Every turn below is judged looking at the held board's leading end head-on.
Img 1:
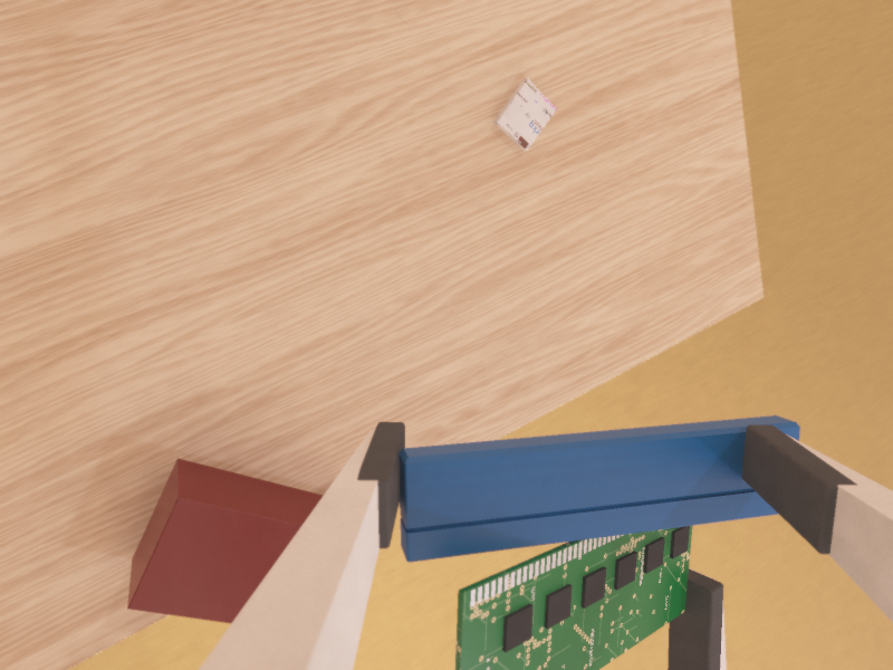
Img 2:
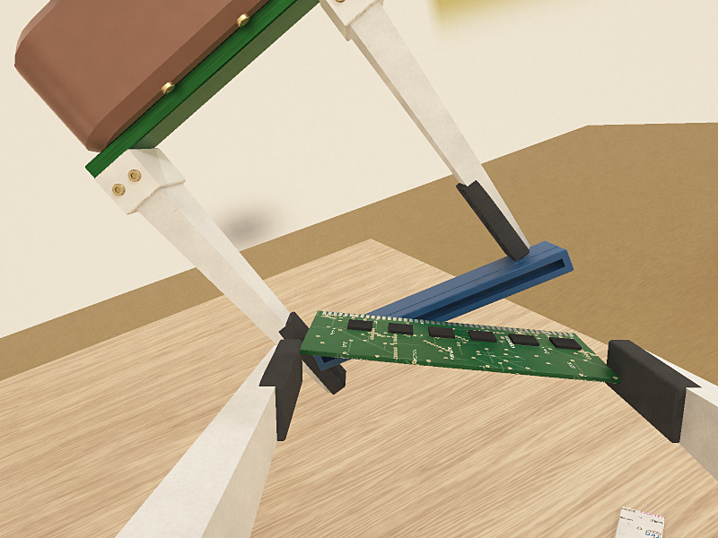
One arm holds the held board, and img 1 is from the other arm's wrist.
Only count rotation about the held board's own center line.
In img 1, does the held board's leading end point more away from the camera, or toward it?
toward
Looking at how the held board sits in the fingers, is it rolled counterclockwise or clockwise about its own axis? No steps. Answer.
counterclockwise
